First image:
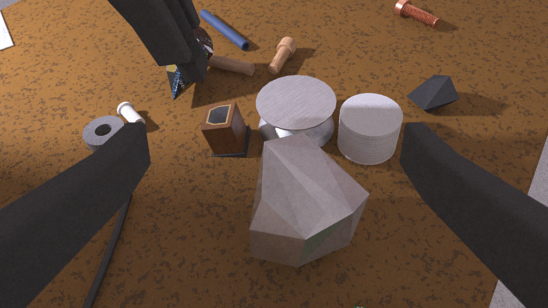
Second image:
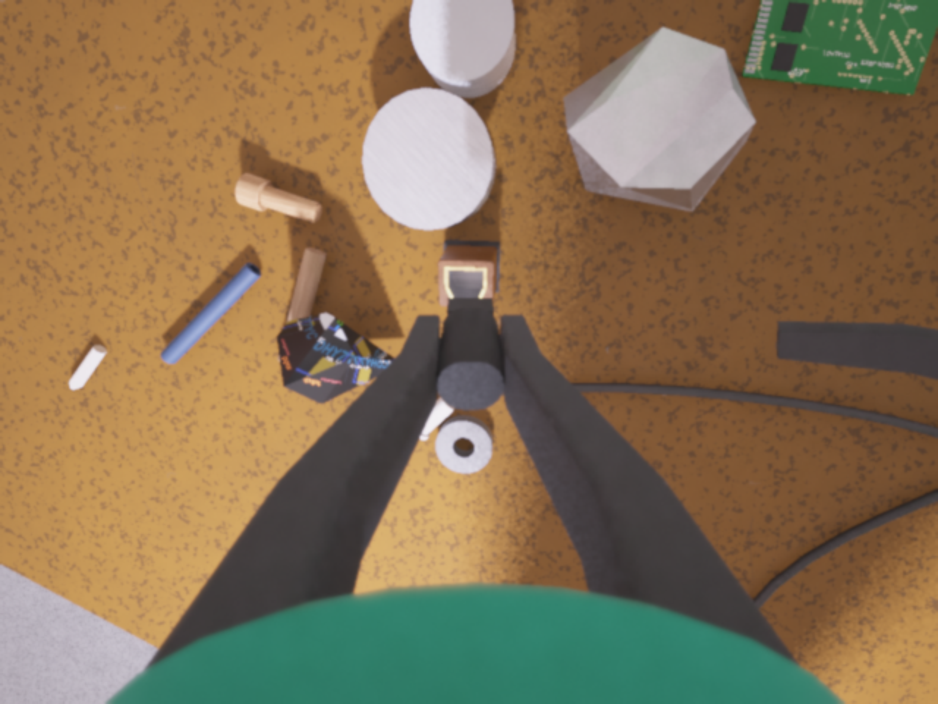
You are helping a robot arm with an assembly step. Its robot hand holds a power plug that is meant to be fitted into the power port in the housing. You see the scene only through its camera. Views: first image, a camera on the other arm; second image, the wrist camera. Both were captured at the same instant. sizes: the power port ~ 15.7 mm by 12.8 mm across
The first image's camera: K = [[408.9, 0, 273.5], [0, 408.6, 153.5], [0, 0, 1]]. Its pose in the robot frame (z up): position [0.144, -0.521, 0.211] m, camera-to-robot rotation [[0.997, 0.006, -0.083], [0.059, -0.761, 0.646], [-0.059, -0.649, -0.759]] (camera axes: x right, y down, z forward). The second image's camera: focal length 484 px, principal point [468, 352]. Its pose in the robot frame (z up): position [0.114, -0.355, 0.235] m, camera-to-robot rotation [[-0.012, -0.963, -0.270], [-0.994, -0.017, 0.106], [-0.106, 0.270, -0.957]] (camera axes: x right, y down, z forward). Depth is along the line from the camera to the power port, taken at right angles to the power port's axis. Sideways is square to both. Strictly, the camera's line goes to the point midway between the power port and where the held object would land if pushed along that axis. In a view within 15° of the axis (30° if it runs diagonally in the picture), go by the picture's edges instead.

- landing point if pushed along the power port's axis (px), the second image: [480, 280]
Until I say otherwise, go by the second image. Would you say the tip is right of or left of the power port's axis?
right
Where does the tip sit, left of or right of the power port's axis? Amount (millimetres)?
5.3 mm right
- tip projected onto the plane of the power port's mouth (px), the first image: [219, 121]
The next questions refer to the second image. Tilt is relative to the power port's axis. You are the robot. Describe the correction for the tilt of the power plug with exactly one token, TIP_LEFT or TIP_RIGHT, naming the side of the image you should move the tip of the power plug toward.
TIP_RIGHT
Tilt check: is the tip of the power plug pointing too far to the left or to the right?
left
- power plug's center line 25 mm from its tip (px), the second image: [470, 343]
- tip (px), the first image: [196, 72]
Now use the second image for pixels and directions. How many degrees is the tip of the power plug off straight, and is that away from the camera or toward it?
3°, away from the camera
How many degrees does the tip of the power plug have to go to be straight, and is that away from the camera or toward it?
3°, toward the camera
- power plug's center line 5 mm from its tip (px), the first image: [193, 66]
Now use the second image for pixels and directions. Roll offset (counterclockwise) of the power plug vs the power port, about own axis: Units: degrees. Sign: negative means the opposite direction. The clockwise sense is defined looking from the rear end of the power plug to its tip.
0
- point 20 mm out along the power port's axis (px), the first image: [207, 92]
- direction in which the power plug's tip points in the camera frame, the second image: [0.00, -0.42, 0.91]
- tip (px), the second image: [470, 314]
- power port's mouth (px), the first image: [218, 115]
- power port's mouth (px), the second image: [465, 284]
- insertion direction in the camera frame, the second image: [0.11, -0.44, 0.89]
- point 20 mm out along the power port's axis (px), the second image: [459, 300]
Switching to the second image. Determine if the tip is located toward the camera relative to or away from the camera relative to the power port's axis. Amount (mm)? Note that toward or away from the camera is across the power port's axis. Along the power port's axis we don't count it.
4.0 mm toward
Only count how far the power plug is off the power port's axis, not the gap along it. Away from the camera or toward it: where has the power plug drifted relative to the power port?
Toward it
